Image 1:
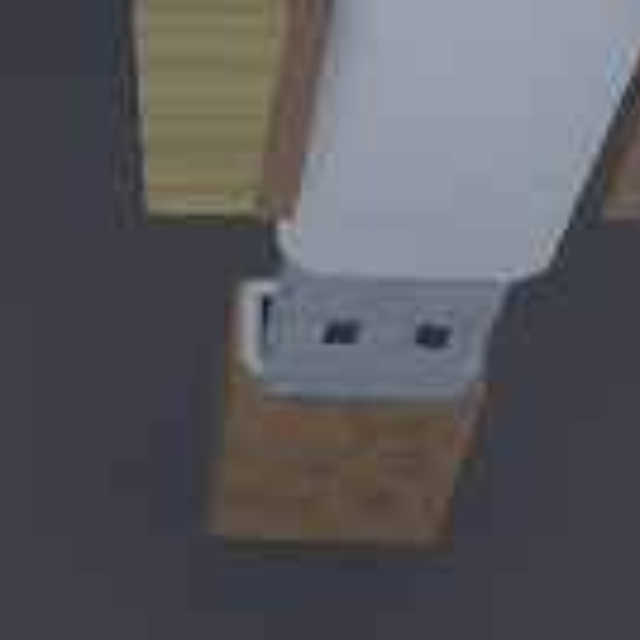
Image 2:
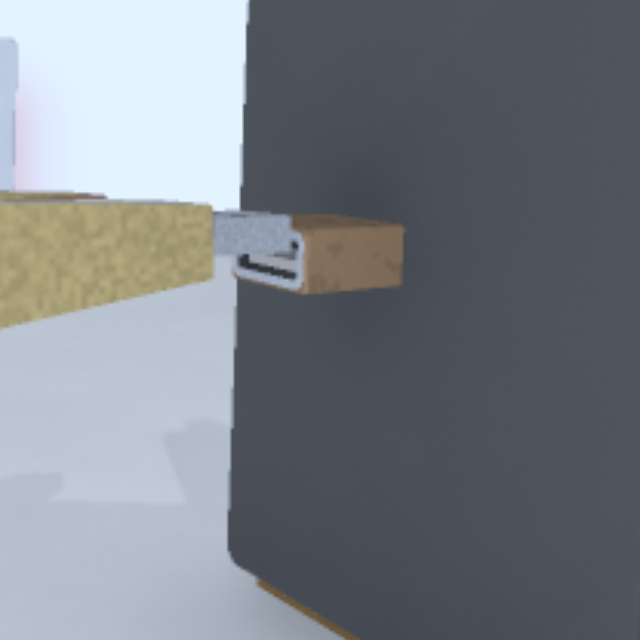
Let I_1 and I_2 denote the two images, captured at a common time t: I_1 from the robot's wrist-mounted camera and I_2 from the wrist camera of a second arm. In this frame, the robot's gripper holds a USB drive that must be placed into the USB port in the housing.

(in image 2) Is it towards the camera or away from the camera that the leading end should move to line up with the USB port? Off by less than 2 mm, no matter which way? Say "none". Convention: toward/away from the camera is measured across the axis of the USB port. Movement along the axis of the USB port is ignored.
none
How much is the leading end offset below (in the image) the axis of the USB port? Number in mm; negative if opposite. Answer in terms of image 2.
-3.0
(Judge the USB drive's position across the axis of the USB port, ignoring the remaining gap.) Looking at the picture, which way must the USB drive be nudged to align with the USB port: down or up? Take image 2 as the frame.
Down
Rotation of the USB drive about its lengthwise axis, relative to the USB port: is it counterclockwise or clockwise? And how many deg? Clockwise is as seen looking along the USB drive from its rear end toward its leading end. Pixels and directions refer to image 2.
2° counterclockwise
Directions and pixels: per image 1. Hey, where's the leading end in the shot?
(363, 367)
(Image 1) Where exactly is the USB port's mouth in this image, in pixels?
(360, 330)
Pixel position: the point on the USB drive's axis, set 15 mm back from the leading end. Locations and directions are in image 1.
(424, 182)
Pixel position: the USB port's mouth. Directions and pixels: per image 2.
(266, 254)
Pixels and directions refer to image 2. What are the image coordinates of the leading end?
(264, 230)
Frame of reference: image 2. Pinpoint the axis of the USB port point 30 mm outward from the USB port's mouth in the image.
(42, 268)
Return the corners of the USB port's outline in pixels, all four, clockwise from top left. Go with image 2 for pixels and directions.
(239, 229), (298, 241), (296, 280), (237, 267)
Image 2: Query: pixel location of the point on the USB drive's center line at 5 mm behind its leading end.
(230, 231)
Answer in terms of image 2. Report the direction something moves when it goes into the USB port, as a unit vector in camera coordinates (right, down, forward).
[0.77, -0.02, 0.64]
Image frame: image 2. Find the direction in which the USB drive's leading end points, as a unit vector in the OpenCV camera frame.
[0.80, -0.01, 0.60]
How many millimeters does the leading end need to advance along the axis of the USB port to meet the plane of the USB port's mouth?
0.5 mm
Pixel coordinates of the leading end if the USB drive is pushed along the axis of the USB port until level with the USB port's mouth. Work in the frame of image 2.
(267, 230)
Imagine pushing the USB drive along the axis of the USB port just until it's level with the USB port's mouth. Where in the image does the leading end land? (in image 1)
(361, 372)
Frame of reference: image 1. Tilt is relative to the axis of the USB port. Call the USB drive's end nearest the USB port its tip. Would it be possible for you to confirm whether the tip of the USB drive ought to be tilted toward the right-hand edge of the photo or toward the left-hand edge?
It ought to be tilted toward the right-hand edge.
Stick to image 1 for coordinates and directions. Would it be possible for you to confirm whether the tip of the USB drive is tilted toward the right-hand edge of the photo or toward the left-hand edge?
It is tilted toward the left-hand edge.
